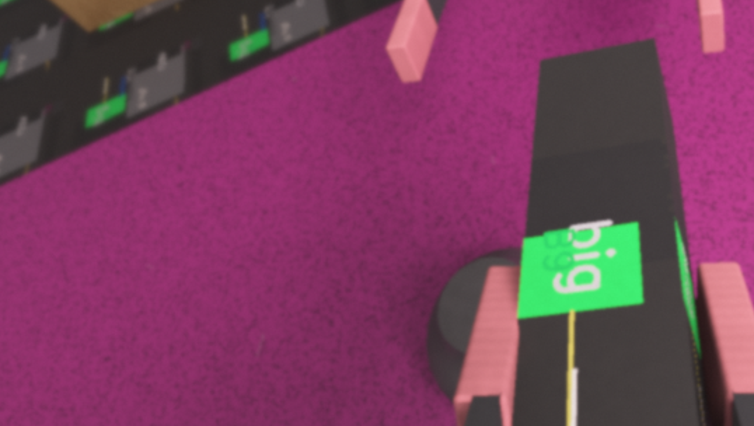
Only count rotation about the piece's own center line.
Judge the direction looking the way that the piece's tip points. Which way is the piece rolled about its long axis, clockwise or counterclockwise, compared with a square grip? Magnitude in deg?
11° counterclockwise
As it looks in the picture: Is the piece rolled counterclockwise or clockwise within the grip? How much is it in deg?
11° counterclockwise
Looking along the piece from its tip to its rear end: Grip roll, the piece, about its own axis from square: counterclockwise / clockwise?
clockwise
